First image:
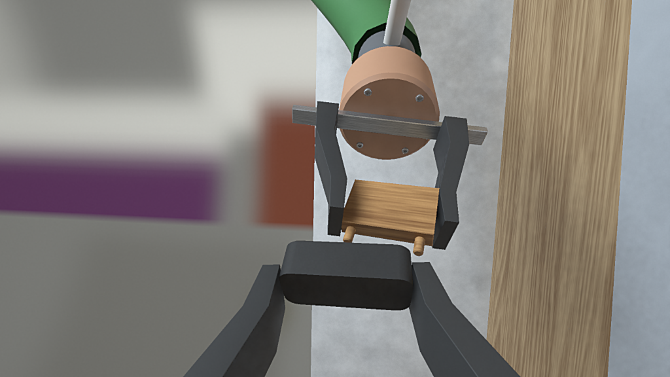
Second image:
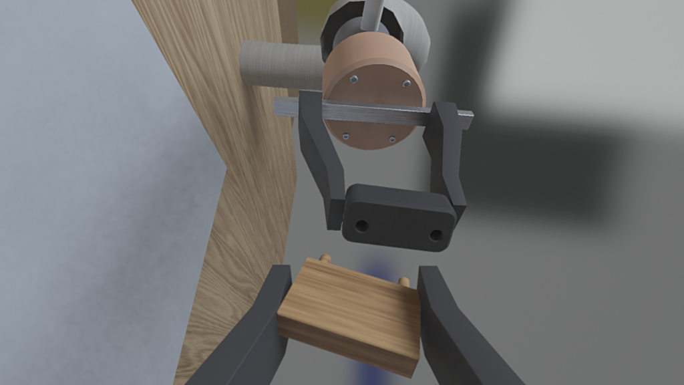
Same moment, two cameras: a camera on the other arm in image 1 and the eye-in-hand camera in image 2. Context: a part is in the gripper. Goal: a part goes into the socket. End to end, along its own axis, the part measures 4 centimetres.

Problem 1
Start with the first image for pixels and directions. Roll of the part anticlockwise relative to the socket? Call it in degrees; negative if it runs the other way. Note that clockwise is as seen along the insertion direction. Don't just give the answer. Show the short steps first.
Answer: Across its leading end, its midline runs from (342, 241) to (423, 254)
Matched to the socket, that would run from (342, 239) to (422, 256)
So it's rolled about 3° clockwise
Final answer: -3
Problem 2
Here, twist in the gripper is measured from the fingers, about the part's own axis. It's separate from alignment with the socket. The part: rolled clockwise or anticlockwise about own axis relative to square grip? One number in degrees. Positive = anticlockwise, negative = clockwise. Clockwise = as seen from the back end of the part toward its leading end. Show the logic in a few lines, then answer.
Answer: Across its leading end, its midline runs from (342, 241) to (423, 254)
Square in the fingers, that would run from (342, 236) to (421, 259)
So it's rolled about 12° clockwise
Final answer: -12
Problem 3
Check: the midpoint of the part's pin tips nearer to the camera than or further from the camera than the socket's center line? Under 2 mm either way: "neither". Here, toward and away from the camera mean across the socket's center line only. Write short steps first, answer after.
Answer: The first image: leading end at (381, 247), socket at (347, 259)
The second image: leading end at (364, 269), socket at (399, 231)
Let g be the gap along the axis, d the offset away from the first image's camera, and s the offset to the right in the first image
s ≈ 14.8 mm
In the first image it looks 7.1 mm out along the axis: 0.83 g - 0.56 d + 0.04 s = 7.1
In the second image it looks 12.5 mm out along the axis: 0.54 g + 0.79 d - 0.29 s = 12.5
Solving: g = 15.2 mm, d = 10.9 mm
Final answer: Further
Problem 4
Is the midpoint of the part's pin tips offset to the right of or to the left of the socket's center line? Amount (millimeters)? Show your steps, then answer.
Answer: Leading end at (381, 247), socket at (347, 259)
Gap along the axis ≈ 15.3 mm
Pushed straight in, it lands at (381, 276)
Its miss has a component of 34.8 px to the right
Scale that way ≈ 2.36 px/mm
Offset = 34.8 / 2.36 = 14.7 mm
Final answer: Right, 14.7 mm
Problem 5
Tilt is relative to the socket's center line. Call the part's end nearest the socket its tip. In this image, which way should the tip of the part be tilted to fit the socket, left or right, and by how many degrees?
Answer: Right, 11 degrees
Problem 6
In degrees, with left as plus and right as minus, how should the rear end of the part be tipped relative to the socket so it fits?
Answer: +11°
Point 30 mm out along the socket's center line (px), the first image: (351, 207)
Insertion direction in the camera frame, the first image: [-0.10, 0.69, -0.72]
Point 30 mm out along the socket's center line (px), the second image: (409, 274)
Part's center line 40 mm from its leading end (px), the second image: (343, 345)
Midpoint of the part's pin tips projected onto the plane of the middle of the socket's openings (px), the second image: (363, 248)
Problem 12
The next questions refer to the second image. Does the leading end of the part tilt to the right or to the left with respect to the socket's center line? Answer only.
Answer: Right
